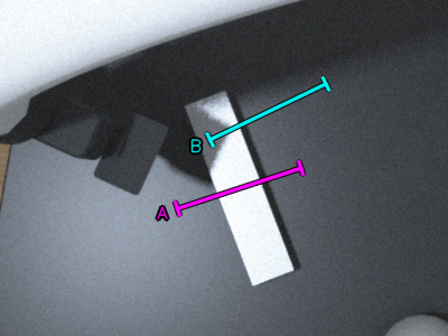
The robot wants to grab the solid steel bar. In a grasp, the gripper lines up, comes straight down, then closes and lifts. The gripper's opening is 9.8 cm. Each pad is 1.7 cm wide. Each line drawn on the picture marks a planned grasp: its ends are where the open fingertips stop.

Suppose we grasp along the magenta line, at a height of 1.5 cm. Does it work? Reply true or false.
true
